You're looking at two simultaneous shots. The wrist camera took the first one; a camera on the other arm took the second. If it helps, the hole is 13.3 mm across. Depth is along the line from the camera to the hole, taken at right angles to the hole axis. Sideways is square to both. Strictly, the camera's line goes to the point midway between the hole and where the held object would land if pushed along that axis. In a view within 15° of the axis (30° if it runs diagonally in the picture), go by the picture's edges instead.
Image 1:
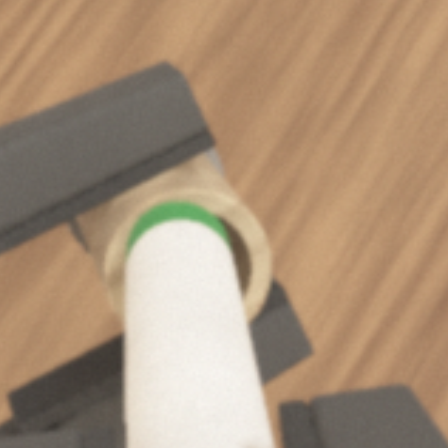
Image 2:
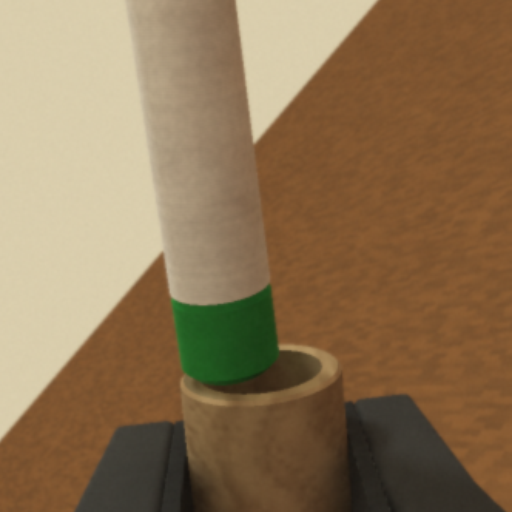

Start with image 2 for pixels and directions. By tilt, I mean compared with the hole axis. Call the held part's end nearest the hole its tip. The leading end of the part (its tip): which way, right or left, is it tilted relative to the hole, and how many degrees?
Right, 2.1°
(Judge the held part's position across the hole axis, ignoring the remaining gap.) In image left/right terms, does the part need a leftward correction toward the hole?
No
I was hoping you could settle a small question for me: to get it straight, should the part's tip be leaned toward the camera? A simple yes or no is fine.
Yes
